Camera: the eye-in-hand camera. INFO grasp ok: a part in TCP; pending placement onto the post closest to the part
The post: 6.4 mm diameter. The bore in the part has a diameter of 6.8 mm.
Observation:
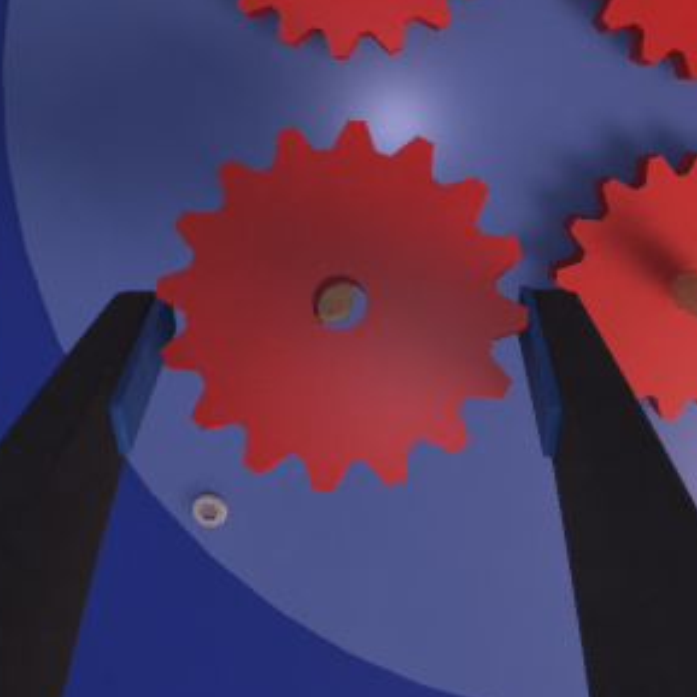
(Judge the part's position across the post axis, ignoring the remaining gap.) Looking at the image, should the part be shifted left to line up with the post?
Yes

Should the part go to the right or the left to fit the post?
It should go to the left.

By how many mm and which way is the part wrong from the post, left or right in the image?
2.3 mm right

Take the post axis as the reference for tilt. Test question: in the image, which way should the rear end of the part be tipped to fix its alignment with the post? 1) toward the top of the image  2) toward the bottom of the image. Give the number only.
2
